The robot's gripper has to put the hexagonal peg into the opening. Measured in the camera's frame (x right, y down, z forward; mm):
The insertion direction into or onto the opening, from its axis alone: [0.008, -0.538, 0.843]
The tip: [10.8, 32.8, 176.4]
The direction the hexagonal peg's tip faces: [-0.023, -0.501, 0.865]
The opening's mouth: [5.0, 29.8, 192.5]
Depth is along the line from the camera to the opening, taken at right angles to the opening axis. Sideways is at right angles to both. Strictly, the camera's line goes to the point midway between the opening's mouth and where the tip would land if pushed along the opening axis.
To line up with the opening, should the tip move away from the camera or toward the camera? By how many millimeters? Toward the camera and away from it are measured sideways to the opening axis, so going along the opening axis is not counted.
Away, 5.8 mm

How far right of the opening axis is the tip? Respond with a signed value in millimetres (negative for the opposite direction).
6.2

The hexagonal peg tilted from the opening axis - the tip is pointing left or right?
Left

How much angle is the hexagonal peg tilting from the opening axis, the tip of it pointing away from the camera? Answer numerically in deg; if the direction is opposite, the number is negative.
2
